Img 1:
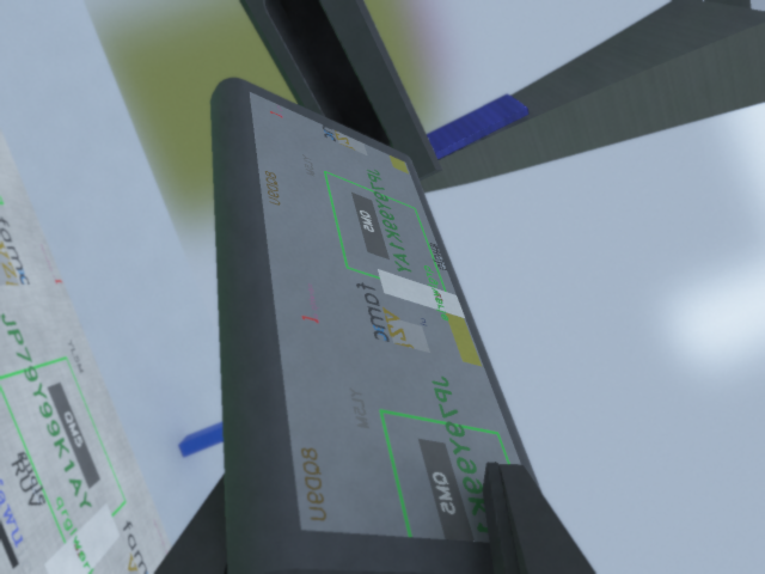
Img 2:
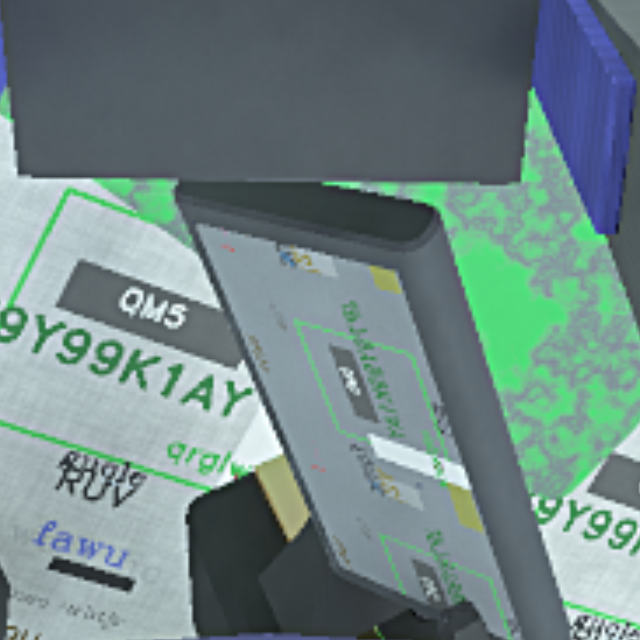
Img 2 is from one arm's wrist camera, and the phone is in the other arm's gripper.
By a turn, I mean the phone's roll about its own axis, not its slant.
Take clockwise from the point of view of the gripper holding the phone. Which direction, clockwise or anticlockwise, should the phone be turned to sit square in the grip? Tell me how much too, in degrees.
33 deg anticlockwise
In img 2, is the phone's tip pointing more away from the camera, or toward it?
Toward
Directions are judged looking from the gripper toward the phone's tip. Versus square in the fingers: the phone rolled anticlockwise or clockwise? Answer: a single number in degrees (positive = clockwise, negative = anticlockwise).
+33
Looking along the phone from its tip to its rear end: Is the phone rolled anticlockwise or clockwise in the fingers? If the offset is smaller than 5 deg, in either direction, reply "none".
Anticlockwise
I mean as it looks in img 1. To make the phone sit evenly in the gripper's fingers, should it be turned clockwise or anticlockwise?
Anticlockwise
